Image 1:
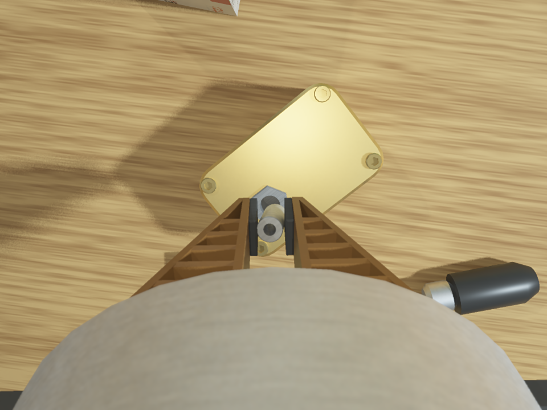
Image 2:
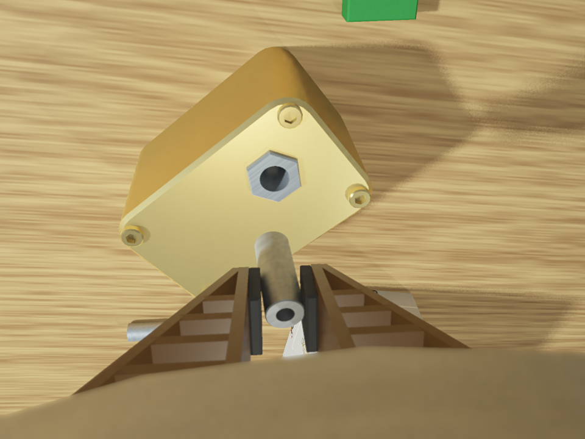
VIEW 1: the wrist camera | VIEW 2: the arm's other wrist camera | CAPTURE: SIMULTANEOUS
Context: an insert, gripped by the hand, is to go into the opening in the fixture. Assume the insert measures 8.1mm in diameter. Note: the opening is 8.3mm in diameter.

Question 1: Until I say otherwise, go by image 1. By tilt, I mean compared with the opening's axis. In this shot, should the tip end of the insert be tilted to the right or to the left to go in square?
It should be tilted to the left.

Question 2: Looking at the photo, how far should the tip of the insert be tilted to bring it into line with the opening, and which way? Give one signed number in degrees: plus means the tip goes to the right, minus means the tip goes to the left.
-3°

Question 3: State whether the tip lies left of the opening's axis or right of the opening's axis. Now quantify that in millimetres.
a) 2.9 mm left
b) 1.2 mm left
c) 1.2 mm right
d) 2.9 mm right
d

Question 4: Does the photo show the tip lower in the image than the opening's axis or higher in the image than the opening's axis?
Higher

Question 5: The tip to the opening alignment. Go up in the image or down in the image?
Down

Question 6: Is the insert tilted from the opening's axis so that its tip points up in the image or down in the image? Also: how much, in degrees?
0°
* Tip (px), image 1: (275, 215)
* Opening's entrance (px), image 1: (270, 205)
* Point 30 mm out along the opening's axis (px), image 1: (266, 221)
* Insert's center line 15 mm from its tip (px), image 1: (271, 224)
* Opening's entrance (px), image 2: (274, 179)
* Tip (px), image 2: (271, 245)
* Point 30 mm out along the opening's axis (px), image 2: (285, 246)
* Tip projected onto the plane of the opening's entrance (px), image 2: (264, 184)
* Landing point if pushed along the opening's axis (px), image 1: (277, 201)
